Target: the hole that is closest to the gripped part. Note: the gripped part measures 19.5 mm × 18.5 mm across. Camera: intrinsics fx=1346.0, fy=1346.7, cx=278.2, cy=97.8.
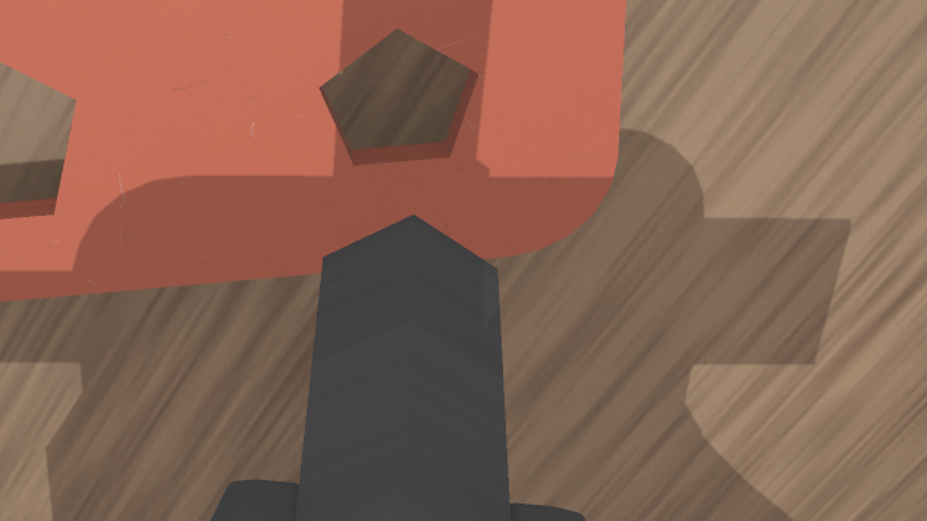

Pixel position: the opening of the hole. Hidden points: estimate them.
(399, 103)

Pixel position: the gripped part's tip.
(408, 279)

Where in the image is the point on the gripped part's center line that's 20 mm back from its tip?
(404, 413)

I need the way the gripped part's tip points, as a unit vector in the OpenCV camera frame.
[0.10, -0.57, 0.81]

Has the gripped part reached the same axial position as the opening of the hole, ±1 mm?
no

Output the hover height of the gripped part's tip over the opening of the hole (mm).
23.7

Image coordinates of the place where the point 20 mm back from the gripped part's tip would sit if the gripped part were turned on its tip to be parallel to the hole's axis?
(434, 397)

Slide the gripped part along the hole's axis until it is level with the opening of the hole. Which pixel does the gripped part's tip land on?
(384, 169)

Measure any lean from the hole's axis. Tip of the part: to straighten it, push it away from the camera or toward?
Away

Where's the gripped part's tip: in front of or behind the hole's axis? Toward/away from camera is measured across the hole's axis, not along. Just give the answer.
behind

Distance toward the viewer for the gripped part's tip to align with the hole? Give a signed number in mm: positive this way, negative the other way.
9.1

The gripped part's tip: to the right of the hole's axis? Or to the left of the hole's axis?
left

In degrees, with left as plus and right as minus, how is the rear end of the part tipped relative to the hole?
+9°

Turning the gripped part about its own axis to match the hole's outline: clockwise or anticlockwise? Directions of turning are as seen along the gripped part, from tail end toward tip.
anticlockwise

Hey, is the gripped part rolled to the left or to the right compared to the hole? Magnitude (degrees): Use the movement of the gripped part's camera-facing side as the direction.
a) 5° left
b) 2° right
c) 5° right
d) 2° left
c
